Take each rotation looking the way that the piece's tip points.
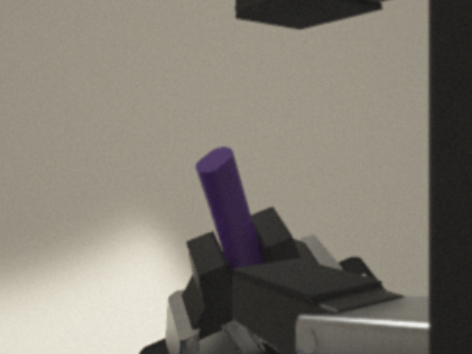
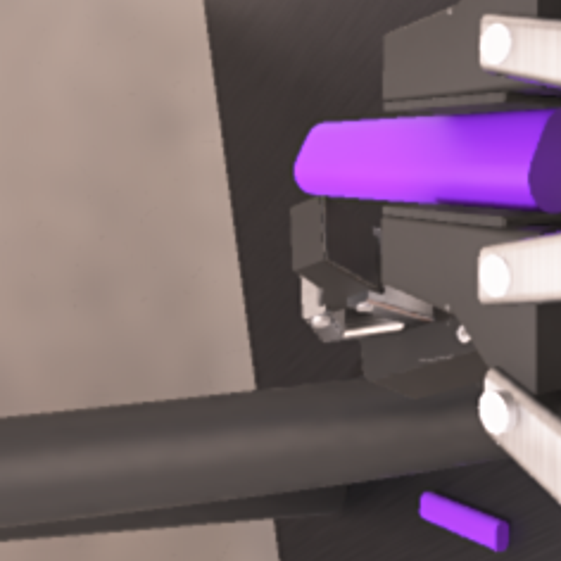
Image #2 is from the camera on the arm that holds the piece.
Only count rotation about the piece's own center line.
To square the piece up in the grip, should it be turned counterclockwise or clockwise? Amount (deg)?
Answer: Counterclockwise, 27.3°
